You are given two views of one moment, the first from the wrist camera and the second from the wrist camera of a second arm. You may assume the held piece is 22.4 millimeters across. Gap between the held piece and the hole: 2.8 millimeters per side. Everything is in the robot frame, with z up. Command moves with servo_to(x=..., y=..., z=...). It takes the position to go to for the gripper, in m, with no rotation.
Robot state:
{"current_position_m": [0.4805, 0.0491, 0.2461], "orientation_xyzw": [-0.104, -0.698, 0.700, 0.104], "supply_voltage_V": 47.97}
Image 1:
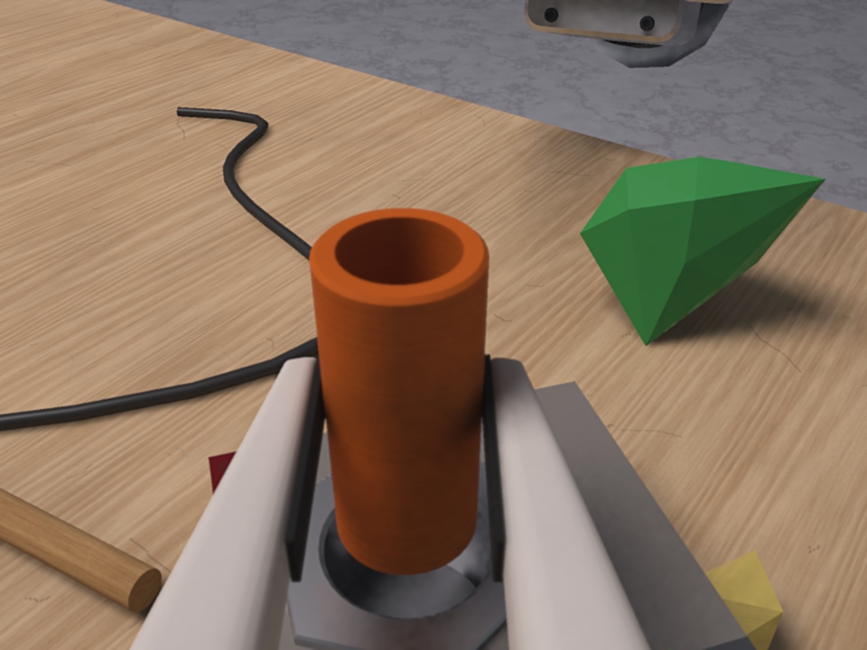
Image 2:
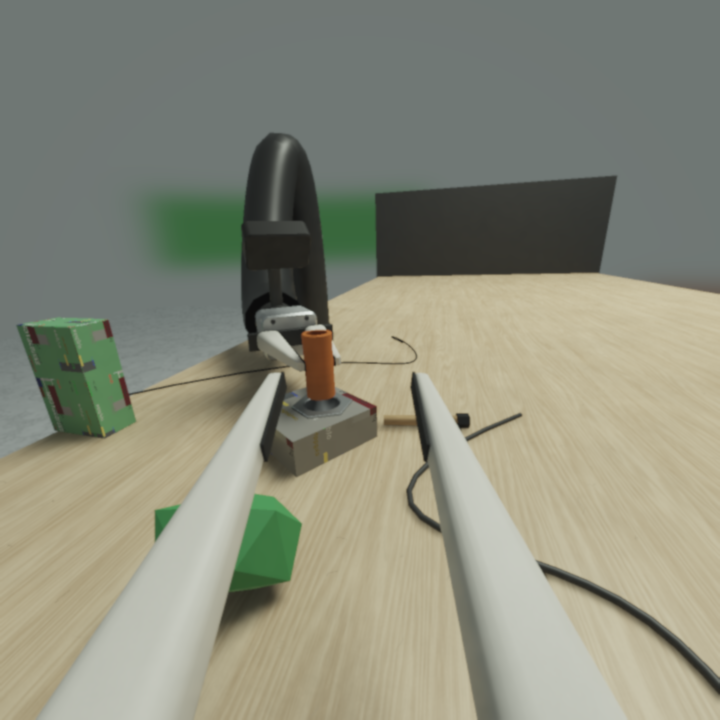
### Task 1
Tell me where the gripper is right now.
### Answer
[0.4805, 0.0491, 0.2461]
